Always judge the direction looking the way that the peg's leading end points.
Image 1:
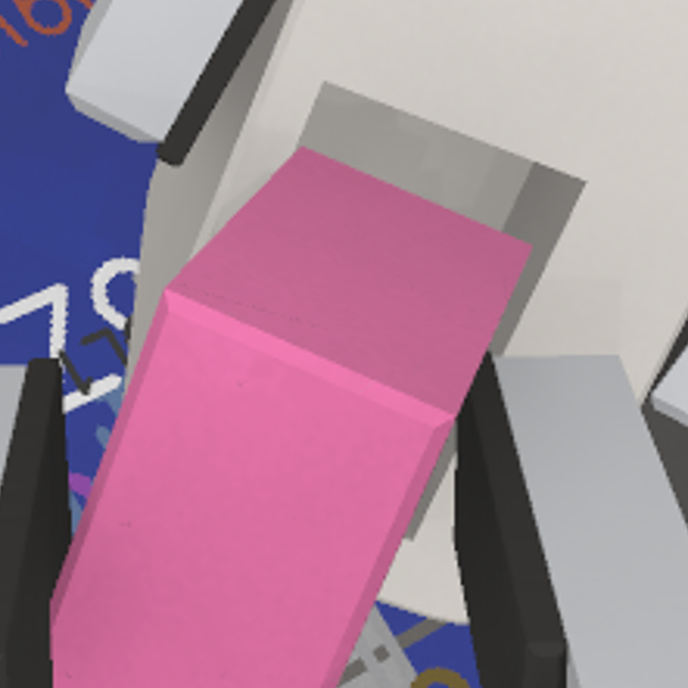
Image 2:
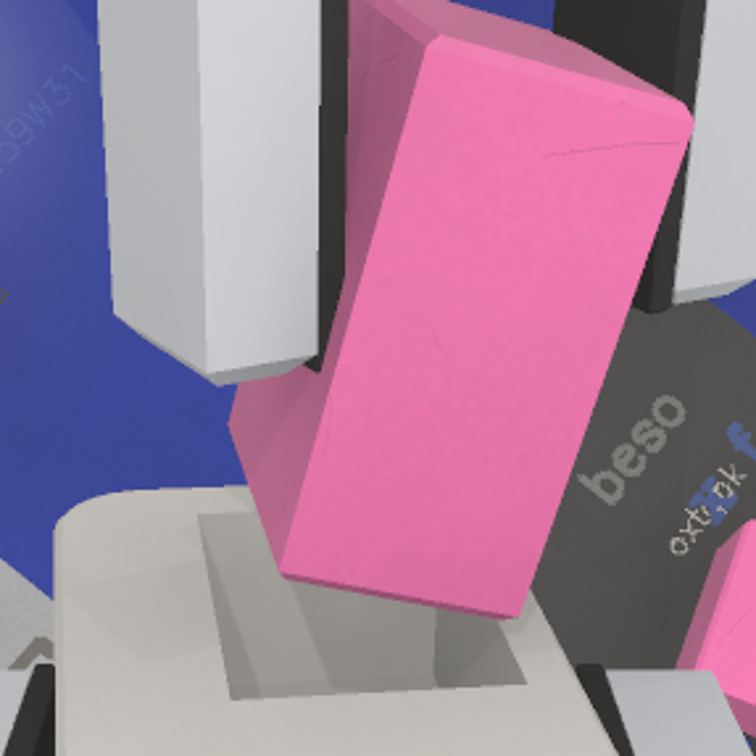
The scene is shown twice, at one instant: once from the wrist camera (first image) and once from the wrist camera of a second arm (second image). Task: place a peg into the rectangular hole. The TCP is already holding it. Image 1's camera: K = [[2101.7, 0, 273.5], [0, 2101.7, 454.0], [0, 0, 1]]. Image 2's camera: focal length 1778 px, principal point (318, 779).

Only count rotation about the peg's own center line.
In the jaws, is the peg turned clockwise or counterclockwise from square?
Clockwise
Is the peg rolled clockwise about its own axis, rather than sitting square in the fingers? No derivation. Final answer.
Yes
